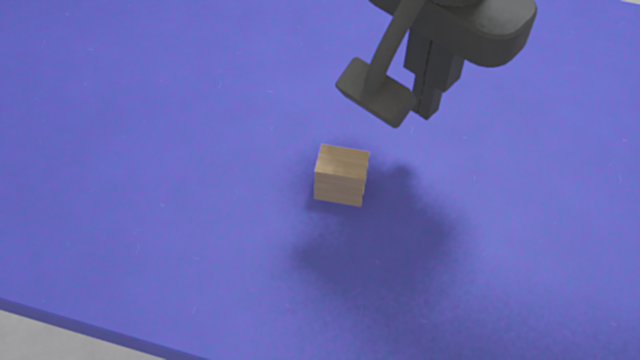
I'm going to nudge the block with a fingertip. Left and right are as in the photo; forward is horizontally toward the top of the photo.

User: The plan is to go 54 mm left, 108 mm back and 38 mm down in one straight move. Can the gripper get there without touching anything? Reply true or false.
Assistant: true
